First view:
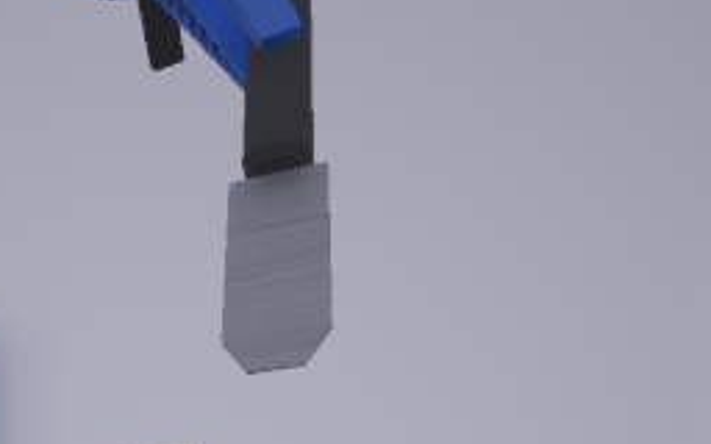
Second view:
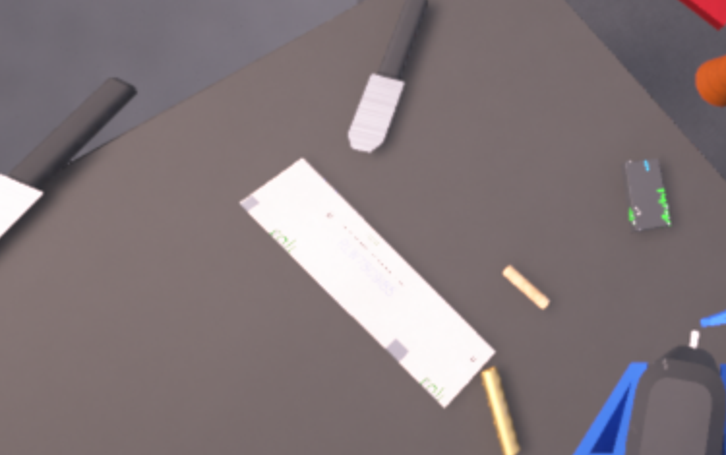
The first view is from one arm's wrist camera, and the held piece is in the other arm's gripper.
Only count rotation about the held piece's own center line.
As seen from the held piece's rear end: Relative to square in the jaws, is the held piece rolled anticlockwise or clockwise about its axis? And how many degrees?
9 degrees clockwise
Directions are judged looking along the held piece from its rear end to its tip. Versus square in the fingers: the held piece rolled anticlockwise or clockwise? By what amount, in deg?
9 degrees clockwise
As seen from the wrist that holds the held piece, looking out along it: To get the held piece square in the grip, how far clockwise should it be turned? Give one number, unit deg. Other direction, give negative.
-9
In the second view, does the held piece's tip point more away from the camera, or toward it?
Away
